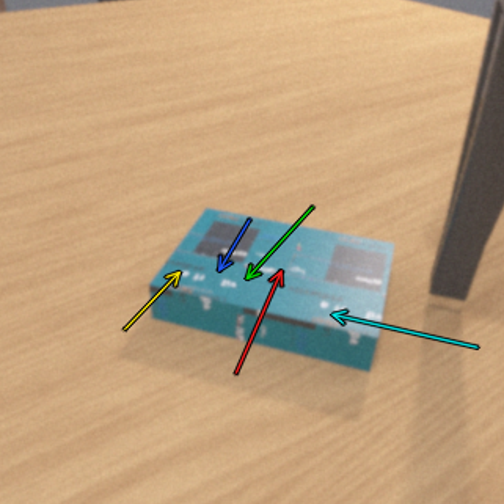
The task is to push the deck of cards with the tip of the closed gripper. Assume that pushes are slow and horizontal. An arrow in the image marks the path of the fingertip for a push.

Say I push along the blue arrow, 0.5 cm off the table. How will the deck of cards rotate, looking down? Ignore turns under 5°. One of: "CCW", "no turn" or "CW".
CCW
